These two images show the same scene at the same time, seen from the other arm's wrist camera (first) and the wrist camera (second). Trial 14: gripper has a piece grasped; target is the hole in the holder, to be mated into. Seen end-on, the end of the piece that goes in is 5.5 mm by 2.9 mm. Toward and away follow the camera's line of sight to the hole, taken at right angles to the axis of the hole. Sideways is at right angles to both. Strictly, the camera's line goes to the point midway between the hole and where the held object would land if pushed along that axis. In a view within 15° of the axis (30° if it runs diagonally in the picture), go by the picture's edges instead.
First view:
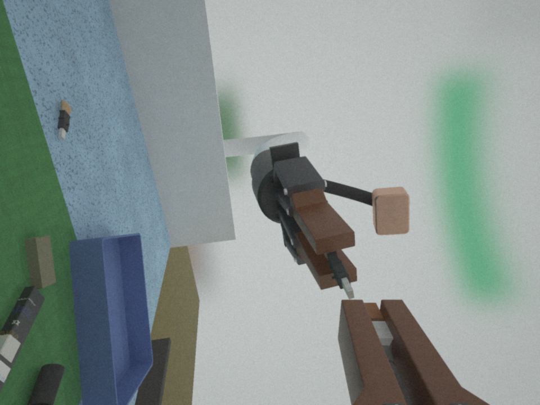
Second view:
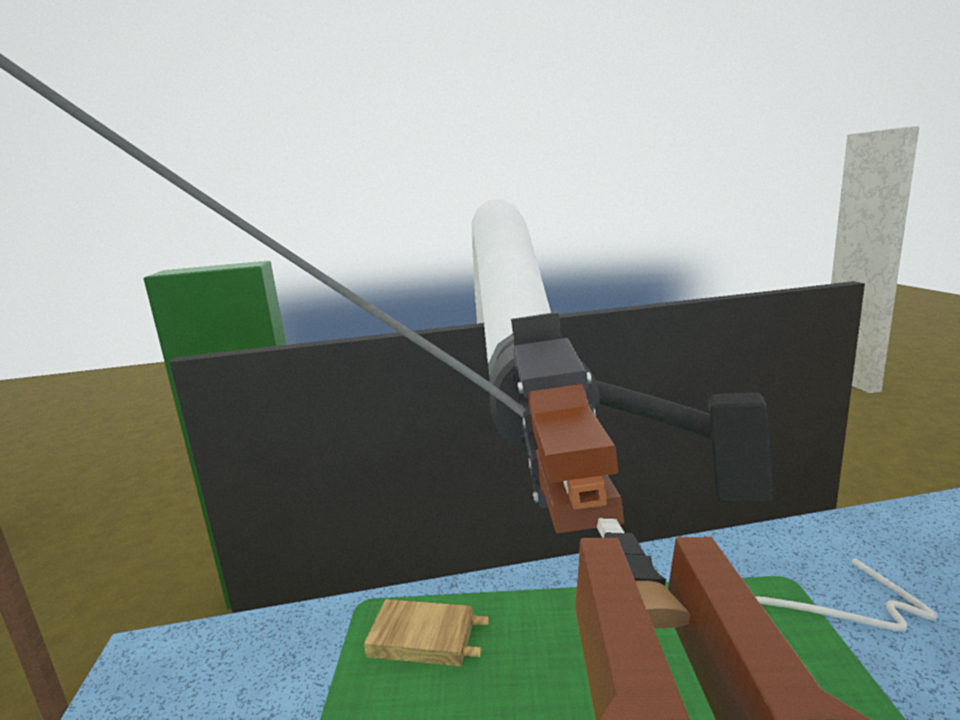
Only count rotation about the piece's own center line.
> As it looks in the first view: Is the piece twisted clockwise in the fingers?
No
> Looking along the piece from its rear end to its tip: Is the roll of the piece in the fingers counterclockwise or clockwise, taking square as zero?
Clockwise
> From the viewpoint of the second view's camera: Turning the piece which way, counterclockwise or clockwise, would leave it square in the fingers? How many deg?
Counterclockwise, 6.5°
